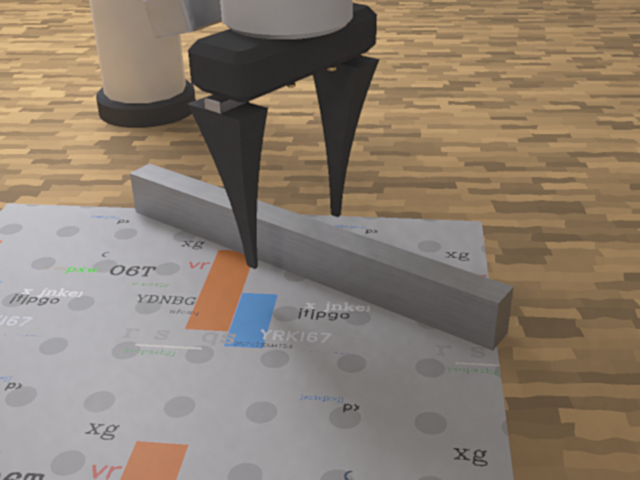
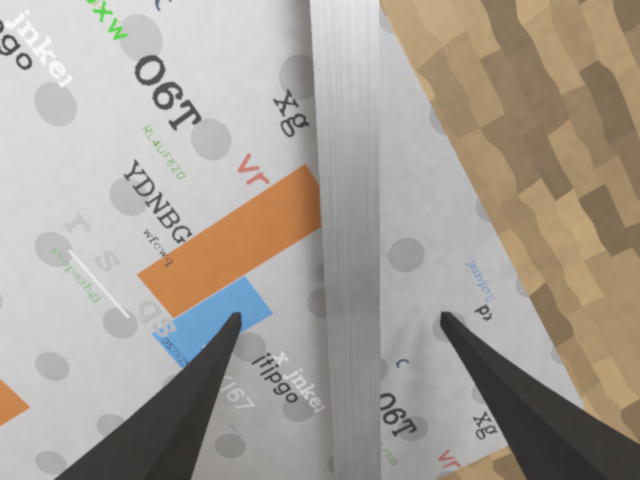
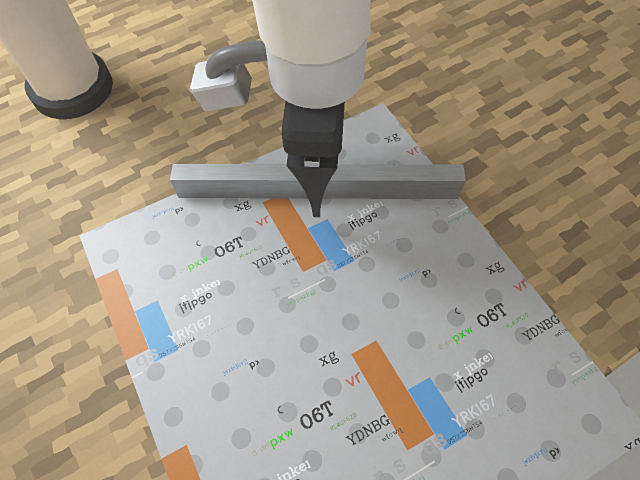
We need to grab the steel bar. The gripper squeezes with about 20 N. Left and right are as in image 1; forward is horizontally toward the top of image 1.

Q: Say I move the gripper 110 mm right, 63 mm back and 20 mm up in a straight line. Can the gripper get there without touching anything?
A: Yes
